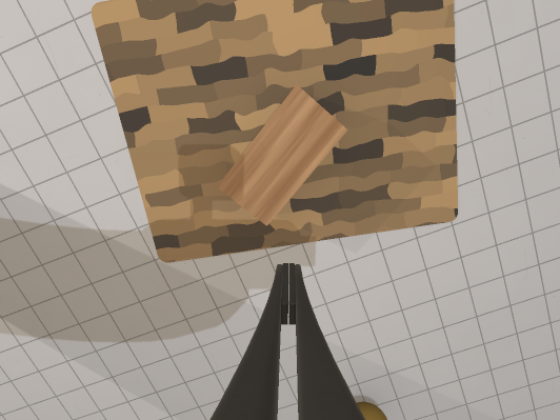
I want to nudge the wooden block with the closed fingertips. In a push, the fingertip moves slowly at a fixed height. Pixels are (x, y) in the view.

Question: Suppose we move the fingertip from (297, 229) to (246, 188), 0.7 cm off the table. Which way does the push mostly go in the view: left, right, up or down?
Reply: left

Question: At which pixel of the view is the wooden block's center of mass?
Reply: (281, 156)

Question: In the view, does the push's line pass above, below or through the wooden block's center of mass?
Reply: Below it

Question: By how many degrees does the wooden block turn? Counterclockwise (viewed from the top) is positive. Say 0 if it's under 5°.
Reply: -30
